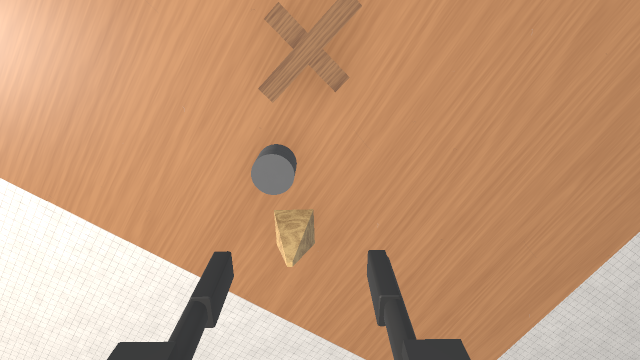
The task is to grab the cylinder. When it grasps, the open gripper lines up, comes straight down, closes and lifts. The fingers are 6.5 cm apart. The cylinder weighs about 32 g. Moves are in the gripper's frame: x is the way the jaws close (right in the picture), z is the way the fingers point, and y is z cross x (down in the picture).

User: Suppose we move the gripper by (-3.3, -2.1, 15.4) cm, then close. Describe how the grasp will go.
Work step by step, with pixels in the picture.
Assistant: Open fingertips: (234, 142) and (307, 142)
Their height above the table: 1.4 cm
Way in: clear.
The fingers overlap it by 1.9 cm from their tips.
They only catch its edge, so the first finger pushes it aside.
Answer: A finger catches its edge, and pushes it aside.

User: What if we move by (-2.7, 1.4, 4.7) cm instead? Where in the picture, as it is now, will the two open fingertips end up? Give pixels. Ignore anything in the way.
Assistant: (209, 240) and (312, 239)

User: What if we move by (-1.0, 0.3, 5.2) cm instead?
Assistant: (237, 219) and (340, 218)

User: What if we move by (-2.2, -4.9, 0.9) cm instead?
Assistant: (177, 162) and (320, 161)

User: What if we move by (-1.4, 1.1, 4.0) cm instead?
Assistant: (227, 240) and (334, 239)

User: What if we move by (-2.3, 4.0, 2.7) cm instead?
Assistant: (212, 294) and (320, 293)

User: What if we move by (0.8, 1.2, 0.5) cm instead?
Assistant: (253, 277) and (380, 276)

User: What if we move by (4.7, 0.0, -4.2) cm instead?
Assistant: (334, 329) and (510, 327)
